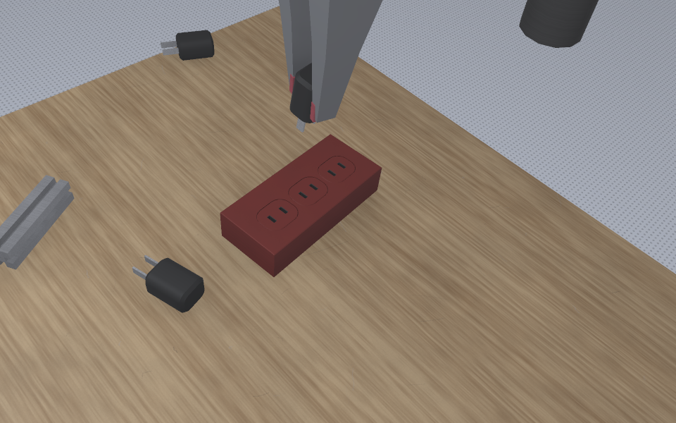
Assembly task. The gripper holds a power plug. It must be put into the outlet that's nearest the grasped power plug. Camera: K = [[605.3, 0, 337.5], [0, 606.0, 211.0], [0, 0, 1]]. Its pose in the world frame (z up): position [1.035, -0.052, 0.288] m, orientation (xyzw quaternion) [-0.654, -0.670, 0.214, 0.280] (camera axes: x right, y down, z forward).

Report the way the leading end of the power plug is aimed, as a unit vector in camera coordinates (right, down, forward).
[-0.19, 0.55, 0.81]
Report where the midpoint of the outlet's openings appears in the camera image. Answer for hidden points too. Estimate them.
[308, 190]
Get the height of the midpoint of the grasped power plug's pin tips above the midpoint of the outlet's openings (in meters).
0.0617 m
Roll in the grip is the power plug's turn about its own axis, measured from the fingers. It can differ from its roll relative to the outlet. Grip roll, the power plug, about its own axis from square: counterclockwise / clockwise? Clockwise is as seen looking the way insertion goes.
counterclockwise
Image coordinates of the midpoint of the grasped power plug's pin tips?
[305, 125]
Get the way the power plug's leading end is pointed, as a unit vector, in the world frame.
[-0.12, -0.09, -0.99]
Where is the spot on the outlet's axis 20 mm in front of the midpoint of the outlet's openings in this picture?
[309, 173]
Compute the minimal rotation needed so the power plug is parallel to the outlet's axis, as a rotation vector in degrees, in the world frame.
[5, -7, 0]
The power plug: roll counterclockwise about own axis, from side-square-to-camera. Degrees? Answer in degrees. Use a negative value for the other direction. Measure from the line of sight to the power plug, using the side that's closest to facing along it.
-33
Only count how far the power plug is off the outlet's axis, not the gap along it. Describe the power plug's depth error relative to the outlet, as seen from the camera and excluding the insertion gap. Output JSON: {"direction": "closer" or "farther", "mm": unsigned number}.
{"direction": "farther", "mm": 7.9}
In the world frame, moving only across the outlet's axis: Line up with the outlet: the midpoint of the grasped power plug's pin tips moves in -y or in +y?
+y
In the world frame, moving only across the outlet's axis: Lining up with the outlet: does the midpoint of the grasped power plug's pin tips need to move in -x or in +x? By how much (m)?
+x, 0.0081 m
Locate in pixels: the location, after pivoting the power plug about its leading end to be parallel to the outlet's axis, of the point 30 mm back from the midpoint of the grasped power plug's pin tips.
[308, 93]
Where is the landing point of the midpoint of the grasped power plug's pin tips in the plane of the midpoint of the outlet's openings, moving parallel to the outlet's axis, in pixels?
[301, 183]
